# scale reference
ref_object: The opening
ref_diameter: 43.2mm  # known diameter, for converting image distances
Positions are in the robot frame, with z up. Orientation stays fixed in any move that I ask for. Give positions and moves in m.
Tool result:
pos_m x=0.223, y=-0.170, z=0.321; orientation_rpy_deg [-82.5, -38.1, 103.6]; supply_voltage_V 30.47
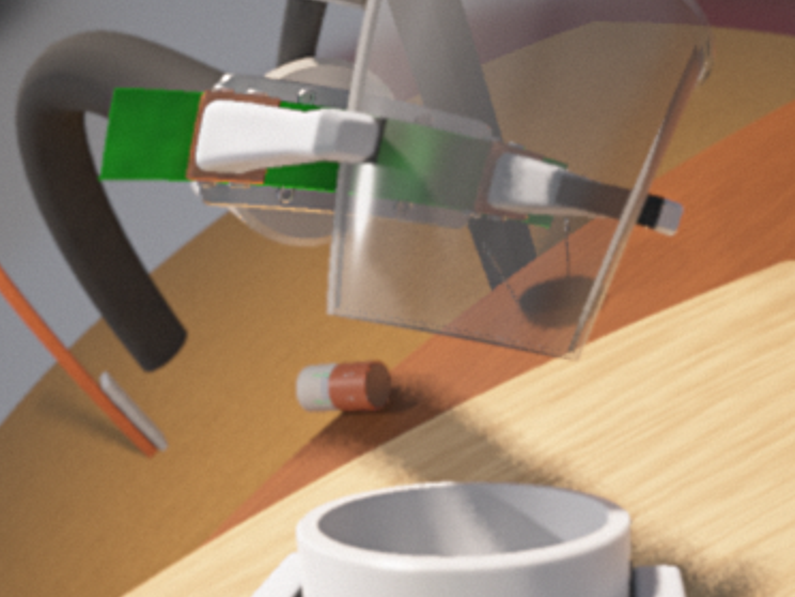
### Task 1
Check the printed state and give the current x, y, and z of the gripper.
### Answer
x=0.223, y=-0.170, z=0.321
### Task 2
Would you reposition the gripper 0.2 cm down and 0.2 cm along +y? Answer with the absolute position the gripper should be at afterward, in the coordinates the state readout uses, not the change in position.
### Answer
x=0.223, y=-0.168, z=0.319
